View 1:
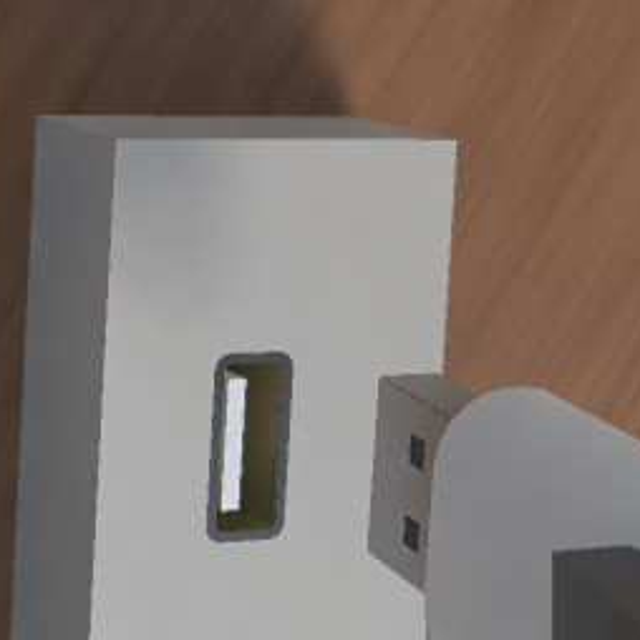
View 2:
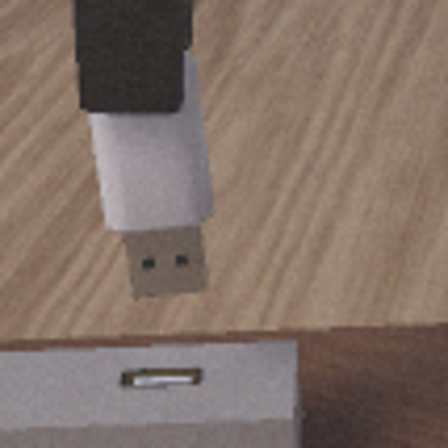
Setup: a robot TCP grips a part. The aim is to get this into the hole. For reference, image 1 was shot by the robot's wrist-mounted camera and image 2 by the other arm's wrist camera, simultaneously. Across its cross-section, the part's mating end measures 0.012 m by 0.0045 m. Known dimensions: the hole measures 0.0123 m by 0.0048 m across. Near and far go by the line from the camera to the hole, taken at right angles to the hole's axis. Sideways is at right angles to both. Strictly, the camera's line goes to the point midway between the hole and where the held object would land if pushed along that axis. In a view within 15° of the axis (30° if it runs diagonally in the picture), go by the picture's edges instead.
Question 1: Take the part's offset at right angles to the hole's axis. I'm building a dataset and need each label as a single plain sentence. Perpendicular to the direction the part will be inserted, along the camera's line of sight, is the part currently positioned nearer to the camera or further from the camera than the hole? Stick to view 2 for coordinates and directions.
It is positioned nearer to the camera.
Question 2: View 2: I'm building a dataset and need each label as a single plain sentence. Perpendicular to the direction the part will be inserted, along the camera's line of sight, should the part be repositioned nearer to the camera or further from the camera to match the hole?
It should be repositioned further from the camera.
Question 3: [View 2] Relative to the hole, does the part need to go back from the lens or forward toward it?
Back from the lens, 2.5 mm.
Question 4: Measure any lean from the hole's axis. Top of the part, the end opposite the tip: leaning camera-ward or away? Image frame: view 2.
Away
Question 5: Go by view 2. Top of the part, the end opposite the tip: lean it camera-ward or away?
Camera-ward
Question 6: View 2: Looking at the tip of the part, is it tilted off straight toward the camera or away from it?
Toward
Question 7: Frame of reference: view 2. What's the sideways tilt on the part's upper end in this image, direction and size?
Left, 3°
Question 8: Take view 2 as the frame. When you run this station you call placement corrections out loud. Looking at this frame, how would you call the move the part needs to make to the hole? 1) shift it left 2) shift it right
1
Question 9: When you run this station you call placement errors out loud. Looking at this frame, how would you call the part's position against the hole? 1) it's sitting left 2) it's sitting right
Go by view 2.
2
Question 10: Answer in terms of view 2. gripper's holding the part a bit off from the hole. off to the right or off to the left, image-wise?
to the right
